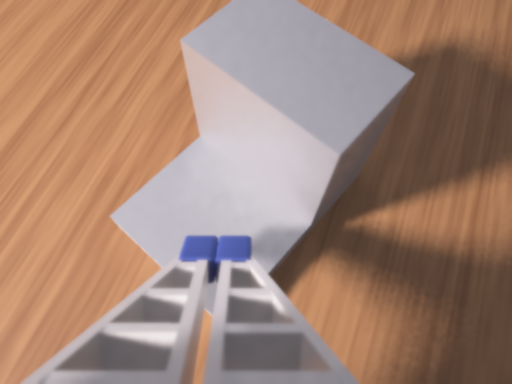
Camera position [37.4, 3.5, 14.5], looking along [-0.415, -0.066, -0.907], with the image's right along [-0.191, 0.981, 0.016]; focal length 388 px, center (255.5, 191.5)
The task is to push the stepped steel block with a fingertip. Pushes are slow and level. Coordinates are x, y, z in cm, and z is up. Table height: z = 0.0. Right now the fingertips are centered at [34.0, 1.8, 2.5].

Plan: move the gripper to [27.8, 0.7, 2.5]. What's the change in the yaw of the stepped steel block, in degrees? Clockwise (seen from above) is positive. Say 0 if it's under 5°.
25

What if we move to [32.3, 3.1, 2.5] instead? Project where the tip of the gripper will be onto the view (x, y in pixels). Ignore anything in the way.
[268, 204]

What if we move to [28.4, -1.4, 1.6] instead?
[176, 107]

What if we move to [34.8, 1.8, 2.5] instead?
[212, 270]

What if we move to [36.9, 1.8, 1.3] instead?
[200, 343]
